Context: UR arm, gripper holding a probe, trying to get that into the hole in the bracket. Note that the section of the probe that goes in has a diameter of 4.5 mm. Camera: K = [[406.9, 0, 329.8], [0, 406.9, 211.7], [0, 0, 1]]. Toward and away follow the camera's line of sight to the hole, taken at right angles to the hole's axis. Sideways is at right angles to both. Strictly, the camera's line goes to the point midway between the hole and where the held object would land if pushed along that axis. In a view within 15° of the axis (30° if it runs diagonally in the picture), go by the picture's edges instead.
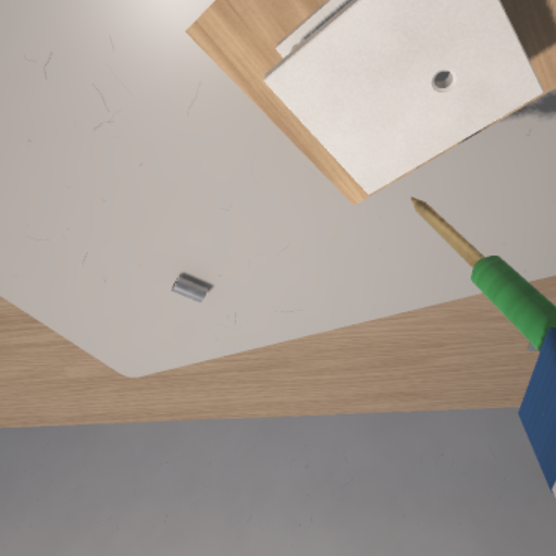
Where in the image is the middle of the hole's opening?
[444, 81]
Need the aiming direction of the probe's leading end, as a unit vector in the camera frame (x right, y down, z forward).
[-0.34, -0.51, 0.79]
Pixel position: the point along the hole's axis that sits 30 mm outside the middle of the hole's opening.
[469, 135]
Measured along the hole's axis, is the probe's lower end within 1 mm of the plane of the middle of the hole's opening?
yes
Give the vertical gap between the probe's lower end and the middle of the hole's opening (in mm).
0.3 mm
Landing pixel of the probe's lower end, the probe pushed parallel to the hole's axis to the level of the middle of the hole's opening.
[411, 197]
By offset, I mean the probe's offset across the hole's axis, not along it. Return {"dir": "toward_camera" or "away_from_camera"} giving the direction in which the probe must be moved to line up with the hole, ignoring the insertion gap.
{"dir": "toward_camera"}
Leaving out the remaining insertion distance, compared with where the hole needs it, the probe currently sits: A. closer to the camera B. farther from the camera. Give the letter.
B
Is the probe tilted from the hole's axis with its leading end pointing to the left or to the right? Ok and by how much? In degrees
left, 23 degrees
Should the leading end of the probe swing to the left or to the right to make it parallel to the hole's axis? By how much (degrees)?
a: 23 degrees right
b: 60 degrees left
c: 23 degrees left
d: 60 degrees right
a
